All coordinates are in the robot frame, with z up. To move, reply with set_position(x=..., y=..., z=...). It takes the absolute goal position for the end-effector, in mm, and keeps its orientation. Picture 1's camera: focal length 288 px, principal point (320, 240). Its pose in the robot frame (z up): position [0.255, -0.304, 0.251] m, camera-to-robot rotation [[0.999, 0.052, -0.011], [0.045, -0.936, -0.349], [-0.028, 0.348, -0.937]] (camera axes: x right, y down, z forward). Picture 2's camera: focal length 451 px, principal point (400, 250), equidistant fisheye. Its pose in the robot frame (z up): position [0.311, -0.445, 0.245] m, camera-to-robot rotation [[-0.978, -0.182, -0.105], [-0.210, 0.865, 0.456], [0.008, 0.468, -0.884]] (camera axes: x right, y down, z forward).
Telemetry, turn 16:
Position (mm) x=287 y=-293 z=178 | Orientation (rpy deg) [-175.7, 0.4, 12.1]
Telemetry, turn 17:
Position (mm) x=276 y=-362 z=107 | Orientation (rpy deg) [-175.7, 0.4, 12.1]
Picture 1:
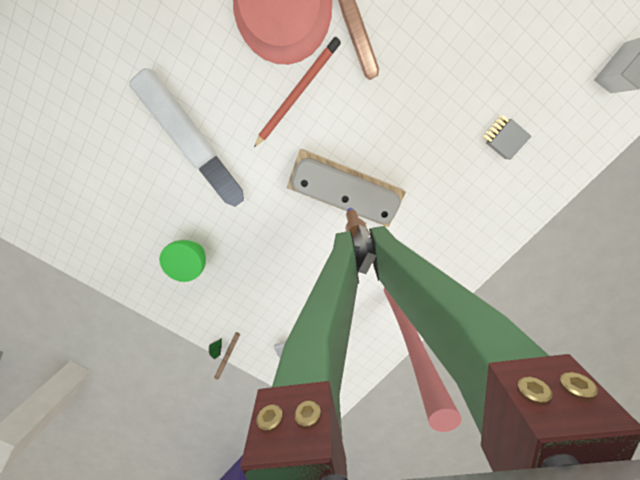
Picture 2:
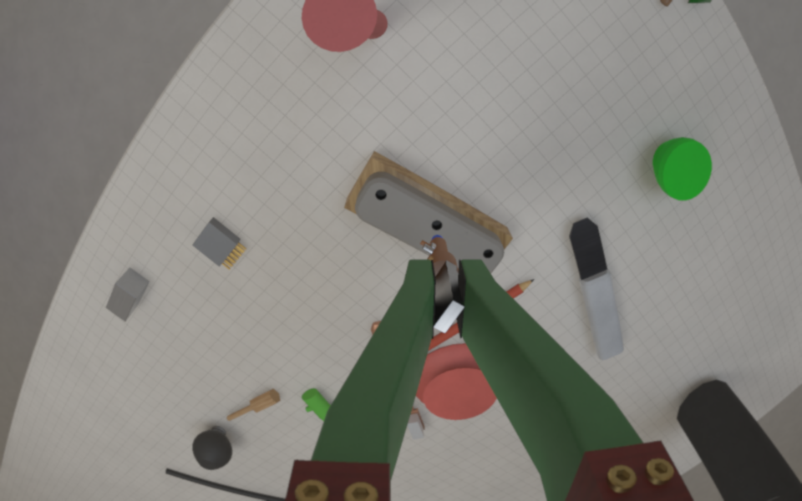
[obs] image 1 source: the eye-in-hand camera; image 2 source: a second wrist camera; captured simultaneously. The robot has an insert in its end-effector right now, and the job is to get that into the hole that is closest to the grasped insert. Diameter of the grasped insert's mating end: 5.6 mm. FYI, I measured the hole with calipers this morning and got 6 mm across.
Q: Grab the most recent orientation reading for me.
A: [-175.7, 0.4, 12.1]

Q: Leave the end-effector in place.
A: set_position(x=276, y=-362, z=107)

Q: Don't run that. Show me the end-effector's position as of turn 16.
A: x=287 y=-293 z=178

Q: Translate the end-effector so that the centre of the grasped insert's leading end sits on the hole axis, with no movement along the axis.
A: set_position(x=273, y=-359, z=107)
